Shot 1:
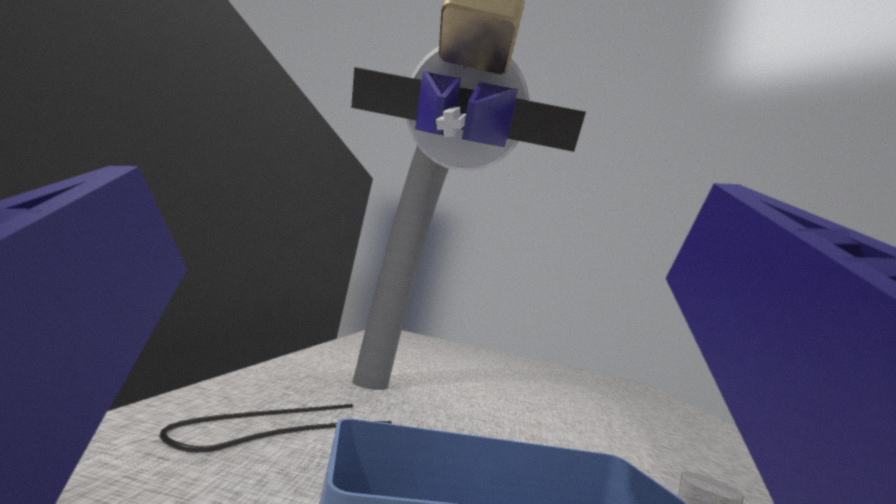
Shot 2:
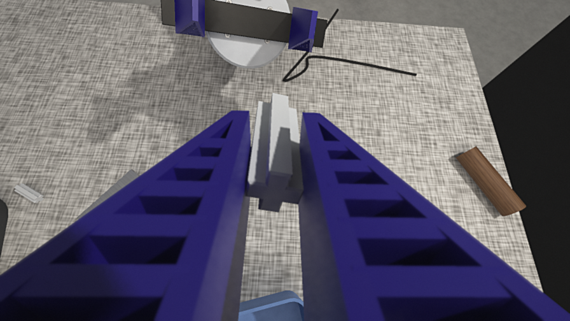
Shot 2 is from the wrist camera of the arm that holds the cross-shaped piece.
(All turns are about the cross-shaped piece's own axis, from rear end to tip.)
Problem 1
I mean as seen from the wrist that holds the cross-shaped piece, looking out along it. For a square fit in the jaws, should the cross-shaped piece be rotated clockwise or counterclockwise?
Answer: Counterclockwise
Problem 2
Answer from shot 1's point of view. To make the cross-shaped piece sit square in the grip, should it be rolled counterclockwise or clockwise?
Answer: Clockwise
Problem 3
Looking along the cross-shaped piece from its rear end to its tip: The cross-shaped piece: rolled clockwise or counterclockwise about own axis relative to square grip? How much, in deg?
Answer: Clockwise, 11.7°
